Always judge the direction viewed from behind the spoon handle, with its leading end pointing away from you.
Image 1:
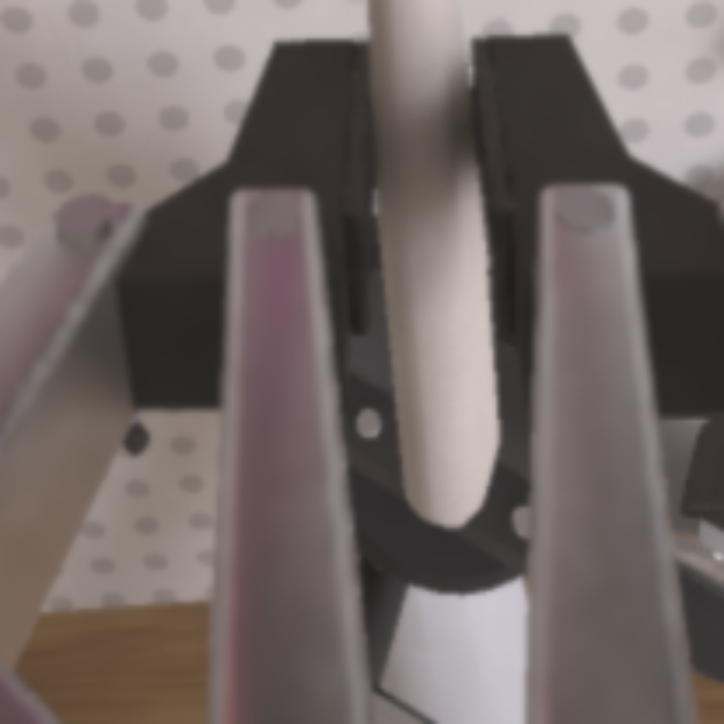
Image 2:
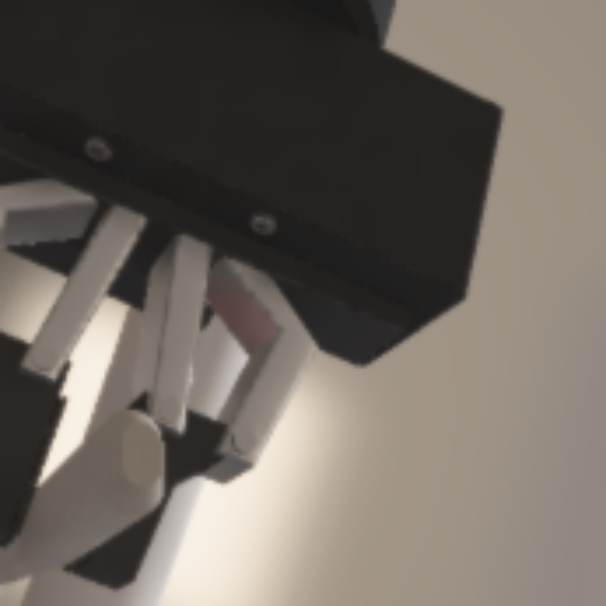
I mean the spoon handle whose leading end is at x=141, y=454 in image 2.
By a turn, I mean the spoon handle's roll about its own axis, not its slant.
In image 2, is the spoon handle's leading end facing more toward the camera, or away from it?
Toward

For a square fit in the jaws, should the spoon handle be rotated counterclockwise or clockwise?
Counterclockwise
